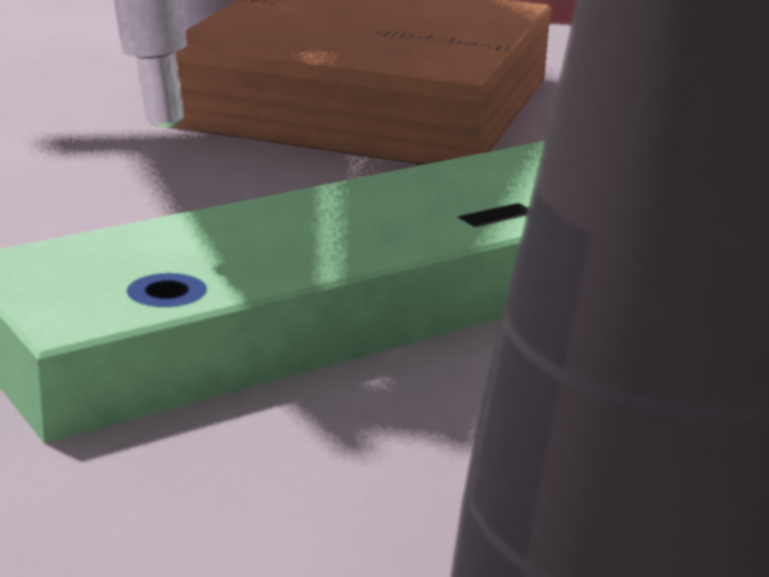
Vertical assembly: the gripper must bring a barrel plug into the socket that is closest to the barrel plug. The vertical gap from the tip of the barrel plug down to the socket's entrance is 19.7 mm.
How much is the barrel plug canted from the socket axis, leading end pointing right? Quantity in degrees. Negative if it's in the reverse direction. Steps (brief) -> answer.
Leading end at (165, 123)
10 mm back along its center line: (155, 54)
If it were straight, that would be at (163, 54)
The difference has a component of 8.4 px left
At about 7.33 px/mm, that's 8.4 / 7.33 = 1.1 mm
Its top leans asin(1.1 / 10) = 6° that way, so its leading end points right
Final answer: 6
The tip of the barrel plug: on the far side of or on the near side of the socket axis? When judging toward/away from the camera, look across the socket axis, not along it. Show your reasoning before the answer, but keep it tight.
Leading end at (165, 123), socket at (167, 289)
Gap along the axis ≈ 19.7 mm
Pushed straight in, it lands at (169, 250)
Its miss has a component of 39.3 px to the far side
Scale that way ≈ 2.96 px/mm
Offset = 39.3 / 2.96 = 13.3 mm
Final answer: Far side
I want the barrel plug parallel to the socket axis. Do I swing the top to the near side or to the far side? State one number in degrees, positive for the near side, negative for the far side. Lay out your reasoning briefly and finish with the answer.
If it were straight, the barrel plug would be seen about 71° from end-on
It's seen about 72° from end-on
Its top leans 72 - 71 = 1° to the far side, so its leading end points to the near side
Final answer: 1
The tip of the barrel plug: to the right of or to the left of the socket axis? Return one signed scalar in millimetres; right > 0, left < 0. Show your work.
Leading end at (165, 123), socket at (167, 289)
Gap along the axis ≈ 19.7 mm
Pushed straight in, it lands at (169, 250)
Its miss has a component of 3.9 px right
Scale that way ≈ 7.08 px/mm
Offset = 3.9 / 7.08 = 0.6 mm
Final answer: 0.6
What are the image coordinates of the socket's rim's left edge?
(144, 290)
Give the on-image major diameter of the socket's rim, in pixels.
45 px
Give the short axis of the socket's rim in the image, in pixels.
19 px
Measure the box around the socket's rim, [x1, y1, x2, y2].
[144, 280, 189, 299]
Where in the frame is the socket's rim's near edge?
(167, 299)
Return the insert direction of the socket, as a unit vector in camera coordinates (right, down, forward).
[-0.04, 0.90, 0.43]
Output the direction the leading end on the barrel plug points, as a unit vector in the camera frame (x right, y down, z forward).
[0.08, 0.90, 0.42]
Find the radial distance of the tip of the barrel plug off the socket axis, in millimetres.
13.3 mm
